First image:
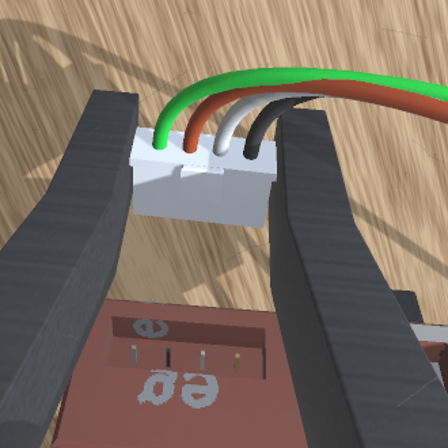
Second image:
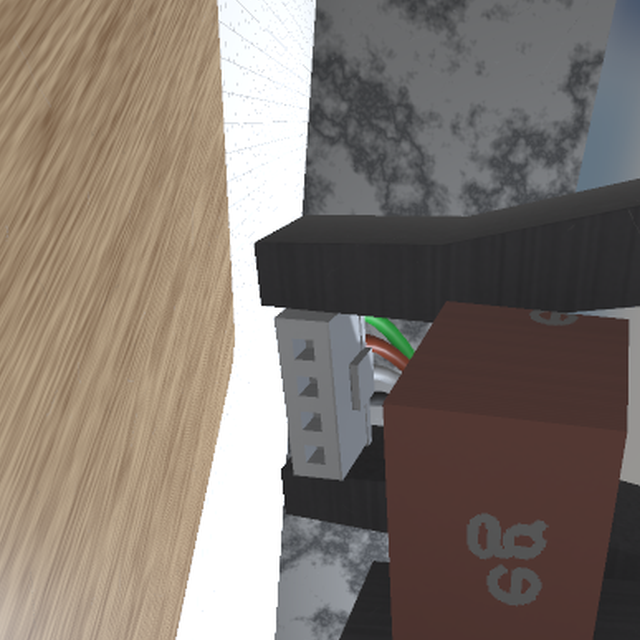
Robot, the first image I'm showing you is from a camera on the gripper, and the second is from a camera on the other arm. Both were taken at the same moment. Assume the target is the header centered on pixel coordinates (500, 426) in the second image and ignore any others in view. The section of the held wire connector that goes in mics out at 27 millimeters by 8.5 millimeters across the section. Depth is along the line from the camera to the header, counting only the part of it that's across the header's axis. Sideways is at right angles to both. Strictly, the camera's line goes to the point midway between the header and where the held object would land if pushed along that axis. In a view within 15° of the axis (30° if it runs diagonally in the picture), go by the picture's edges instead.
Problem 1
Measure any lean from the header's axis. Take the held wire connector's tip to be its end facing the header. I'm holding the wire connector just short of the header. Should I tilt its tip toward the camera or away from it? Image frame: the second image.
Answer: Away from the camera.
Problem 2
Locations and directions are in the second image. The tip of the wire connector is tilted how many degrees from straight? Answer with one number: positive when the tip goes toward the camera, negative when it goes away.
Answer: +1.8°
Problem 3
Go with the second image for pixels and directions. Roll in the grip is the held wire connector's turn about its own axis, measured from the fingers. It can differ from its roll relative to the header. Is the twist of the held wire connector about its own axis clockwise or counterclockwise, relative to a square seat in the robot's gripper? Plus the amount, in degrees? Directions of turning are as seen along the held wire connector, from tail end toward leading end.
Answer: 1.1° clockwise
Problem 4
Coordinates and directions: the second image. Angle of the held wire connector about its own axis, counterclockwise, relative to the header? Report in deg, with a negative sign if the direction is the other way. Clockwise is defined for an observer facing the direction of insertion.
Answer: -1.1
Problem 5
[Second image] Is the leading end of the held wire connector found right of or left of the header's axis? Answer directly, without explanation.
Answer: left
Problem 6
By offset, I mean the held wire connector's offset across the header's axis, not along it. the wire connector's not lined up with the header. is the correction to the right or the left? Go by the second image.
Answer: to the right
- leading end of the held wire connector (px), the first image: [199, 206]
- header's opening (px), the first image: [185, 346]
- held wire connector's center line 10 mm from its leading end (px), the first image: [202, 172]
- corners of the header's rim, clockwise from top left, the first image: [111, 316], [265, 328], [266, 379], [101, 365]
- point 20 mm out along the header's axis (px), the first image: [187, 274]
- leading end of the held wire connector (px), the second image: [309, 404]
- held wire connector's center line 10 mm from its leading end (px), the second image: [330, 380]
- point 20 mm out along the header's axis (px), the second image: [516, 373]
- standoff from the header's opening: 0.6 mm
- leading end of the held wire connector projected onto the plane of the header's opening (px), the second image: [308, 406]
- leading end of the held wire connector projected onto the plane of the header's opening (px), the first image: [199, 208]
